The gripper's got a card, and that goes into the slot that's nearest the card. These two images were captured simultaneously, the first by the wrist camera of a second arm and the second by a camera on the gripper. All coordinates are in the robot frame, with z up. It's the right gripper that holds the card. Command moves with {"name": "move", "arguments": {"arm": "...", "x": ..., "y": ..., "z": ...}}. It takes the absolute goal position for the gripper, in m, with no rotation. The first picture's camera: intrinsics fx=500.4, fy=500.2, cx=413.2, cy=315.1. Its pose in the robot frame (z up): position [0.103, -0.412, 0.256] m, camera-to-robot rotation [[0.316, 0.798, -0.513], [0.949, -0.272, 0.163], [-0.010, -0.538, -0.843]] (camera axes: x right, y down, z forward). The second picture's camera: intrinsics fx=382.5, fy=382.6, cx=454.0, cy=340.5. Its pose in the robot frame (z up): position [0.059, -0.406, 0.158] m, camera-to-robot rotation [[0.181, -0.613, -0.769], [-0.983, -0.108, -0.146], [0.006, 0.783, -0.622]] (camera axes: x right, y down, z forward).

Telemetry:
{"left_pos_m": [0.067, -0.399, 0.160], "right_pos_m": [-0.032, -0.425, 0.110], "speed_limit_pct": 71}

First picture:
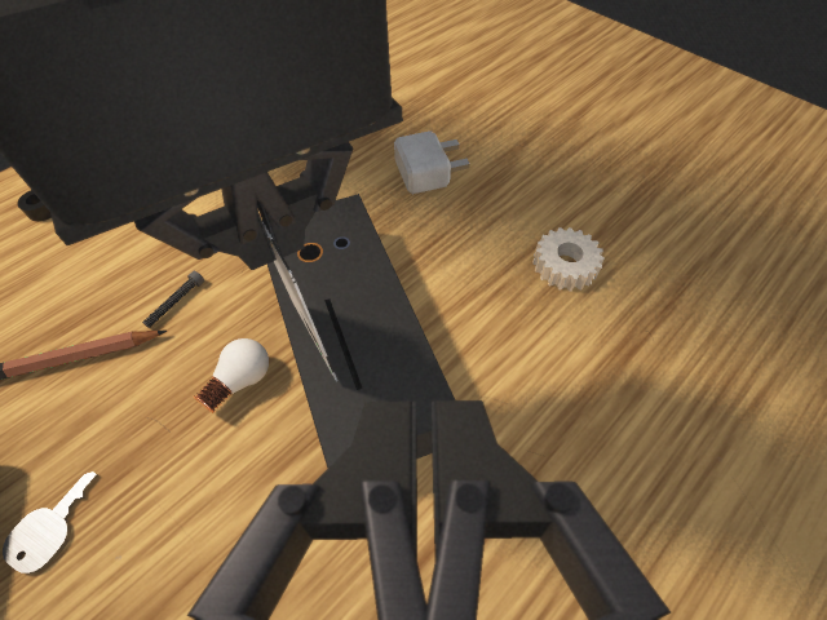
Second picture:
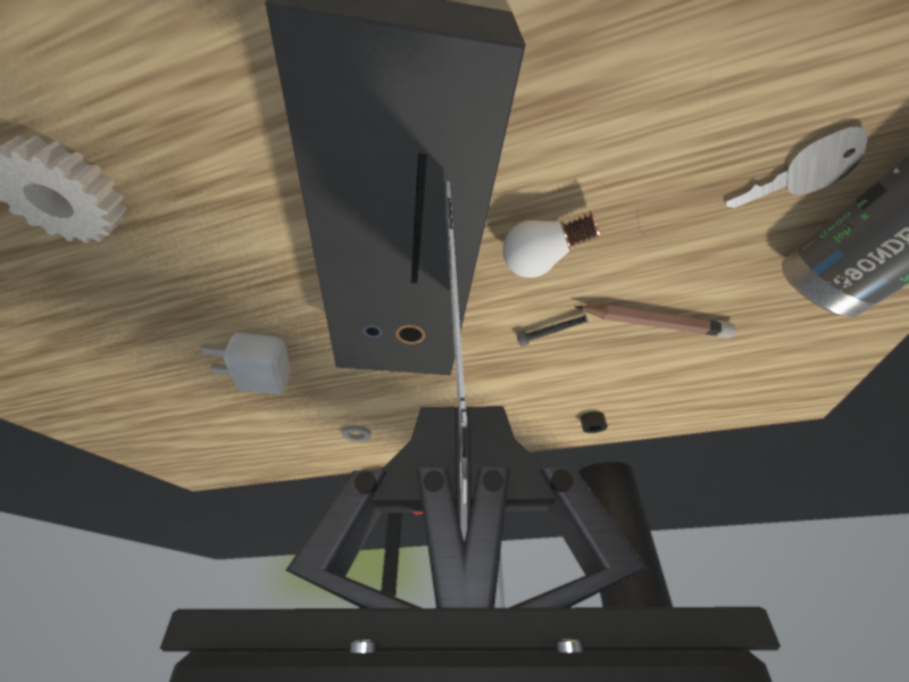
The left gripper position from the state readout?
[0.067, -0.399, 0.160]

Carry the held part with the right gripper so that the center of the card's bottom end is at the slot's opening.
{"name": "move", "arguments": {"arm": "right", "x": -0.028, "y": -0.412, "z": 0.107}}
